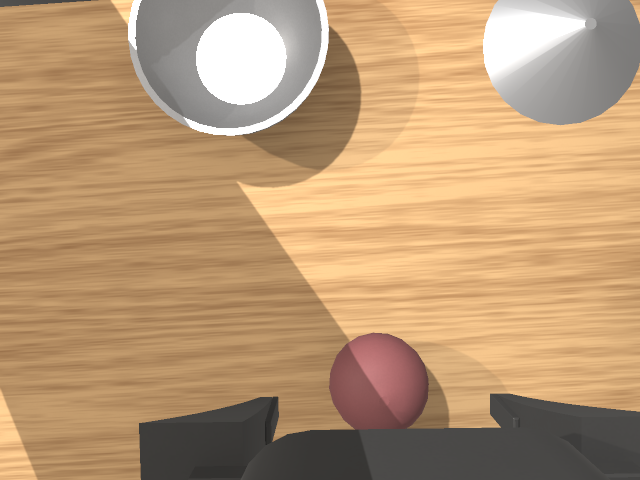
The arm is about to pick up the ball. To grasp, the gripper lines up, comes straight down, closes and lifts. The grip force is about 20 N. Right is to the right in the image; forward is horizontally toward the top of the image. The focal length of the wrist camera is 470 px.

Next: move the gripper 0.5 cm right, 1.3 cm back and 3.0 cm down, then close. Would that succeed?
No.
